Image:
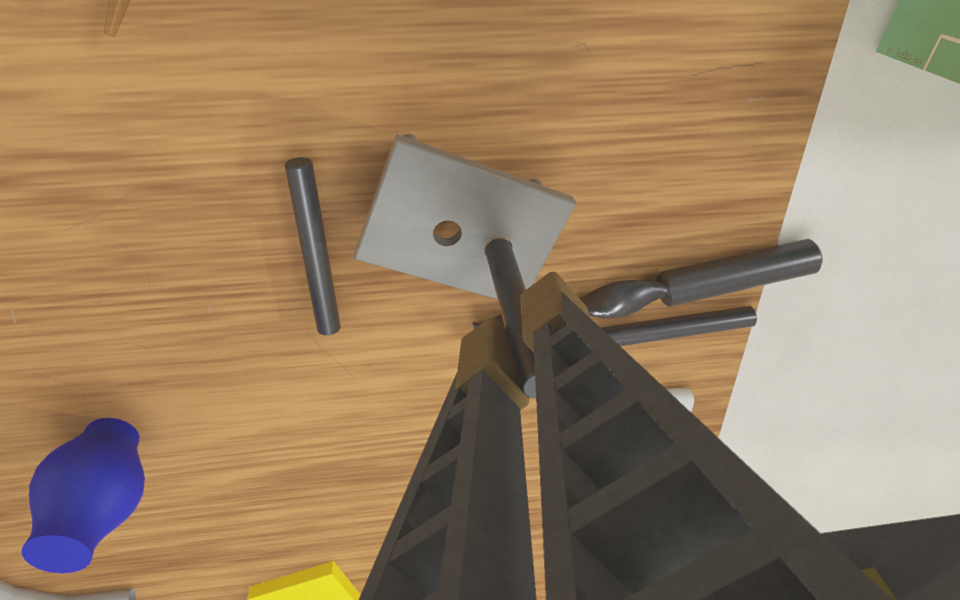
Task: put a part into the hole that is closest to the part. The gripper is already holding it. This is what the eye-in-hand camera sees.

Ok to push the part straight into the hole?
Yes. It's lined up and straight, so slide it straight in.
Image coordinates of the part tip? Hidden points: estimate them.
[498, 249]
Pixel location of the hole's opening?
[498, 249]
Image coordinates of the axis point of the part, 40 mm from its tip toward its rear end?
[528, 348]
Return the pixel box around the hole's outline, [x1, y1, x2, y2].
[484, 236, 512, 261]
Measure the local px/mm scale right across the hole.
4.0
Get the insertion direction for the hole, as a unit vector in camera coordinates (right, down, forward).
[-0.13, -0.56, 0.82]
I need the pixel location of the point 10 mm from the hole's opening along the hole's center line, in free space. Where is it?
[504, 270]
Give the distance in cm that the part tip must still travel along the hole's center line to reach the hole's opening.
0.0 cm
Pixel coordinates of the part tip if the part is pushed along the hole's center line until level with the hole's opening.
[498, 249]
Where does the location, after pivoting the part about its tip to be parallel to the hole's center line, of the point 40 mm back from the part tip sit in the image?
[528, 348]
